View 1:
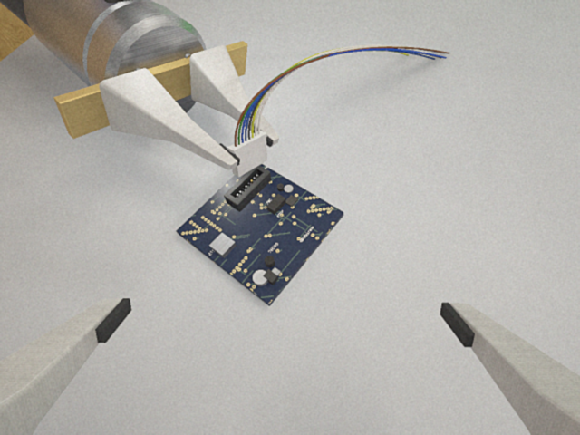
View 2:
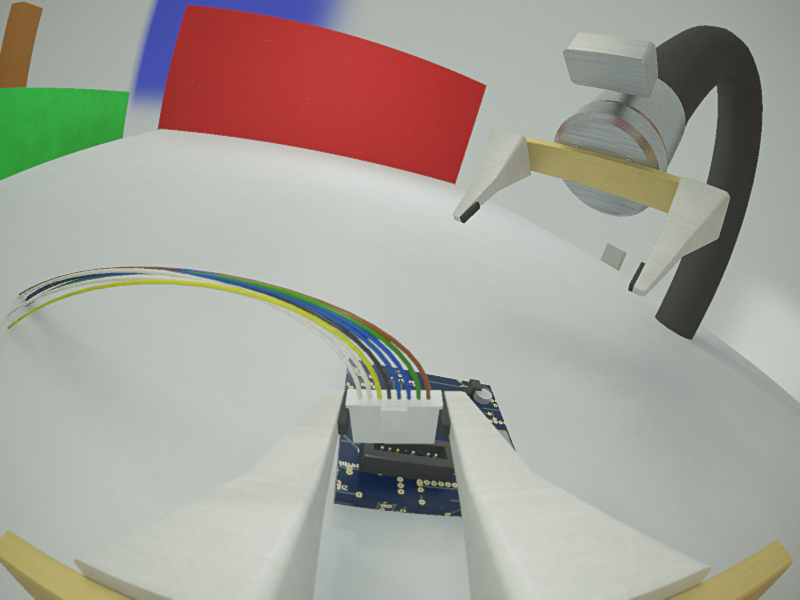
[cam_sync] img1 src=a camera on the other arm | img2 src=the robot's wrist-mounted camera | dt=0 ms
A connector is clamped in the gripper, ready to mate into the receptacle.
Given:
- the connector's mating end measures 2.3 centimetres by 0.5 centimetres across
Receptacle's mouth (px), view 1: (247, 183)
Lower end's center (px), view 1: (250, 167)
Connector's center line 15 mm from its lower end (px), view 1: (248, 144)
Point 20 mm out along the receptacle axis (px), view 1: (240, 160)
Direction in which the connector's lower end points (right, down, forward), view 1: [0.02, 0.74, 0.67]
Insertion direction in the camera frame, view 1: [0.07, 0.51, 0.86]
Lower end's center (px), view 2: (393, 437)
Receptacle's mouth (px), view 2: (411, 448)
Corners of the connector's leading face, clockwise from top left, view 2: (354, 429), (432, 430), (433, 444), (353, 442)
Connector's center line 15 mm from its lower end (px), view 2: (394, 404)
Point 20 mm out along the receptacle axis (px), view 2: (432, 401)
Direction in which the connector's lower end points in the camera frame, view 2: [-0.02, 0.83, 0.56]
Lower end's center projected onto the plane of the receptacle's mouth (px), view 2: (388, 450)
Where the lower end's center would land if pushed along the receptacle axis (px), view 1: (252, 173)
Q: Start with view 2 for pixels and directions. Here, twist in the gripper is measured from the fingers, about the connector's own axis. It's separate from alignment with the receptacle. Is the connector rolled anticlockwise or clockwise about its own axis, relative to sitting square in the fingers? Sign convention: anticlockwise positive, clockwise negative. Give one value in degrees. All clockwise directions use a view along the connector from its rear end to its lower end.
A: 0
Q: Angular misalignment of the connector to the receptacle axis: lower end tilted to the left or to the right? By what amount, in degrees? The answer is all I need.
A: Right, 11°
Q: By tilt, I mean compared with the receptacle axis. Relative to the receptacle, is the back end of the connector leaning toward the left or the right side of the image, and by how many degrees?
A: Toward the left side, 11 degrees
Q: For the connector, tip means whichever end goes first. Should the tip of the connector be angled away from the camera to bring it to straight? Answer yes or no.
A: no
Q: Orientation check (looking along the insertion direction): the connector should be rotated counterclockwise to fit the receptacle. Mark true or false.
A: True
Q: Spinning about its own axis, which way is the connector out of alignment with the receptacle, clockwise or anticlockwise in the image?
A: It's out clockwise.
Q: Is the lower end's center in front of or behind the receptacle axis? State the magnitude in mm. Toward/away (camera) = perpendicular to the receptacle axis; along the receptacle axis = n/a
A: In front, 4.4 mm
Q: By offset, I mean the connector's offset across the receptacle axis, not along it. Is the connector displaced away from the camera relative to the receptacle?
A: No
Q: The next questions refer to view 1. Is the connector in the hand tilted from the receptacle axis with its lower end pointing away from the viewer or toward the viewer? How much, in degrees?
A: Toward, 16°
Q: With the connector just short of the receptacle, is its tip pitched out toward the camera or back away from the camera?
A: Out toward the camera
